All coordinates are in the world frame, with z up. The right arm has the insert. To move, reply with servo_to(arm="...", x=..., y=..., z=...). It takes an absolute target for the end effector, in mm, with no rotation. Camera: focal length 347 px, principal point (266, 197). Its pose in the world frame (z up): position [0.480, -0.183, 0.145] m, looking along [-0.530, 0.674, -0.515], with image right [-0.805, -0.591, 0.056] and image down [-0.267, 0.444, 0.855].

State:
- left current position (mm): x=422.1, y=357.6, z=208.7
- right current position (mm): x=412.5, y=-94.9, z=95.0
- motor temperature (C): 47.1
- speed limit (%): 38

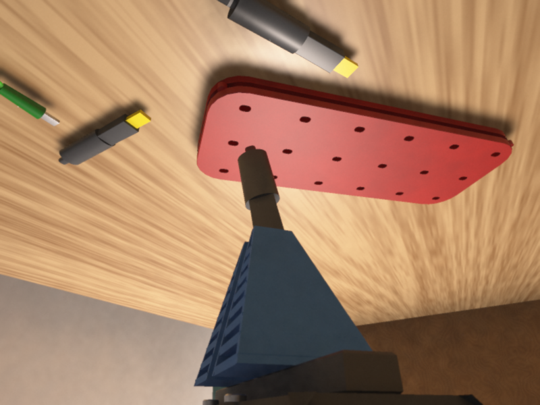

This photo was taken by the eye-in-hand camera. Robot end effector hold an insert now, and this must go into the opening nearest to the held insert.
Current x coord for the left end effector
422.1
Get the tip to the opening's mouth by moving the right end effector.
servo_to(arm="right", x=415.3, y=-95.7, z=70.1)
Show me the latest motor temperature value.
47.1 C
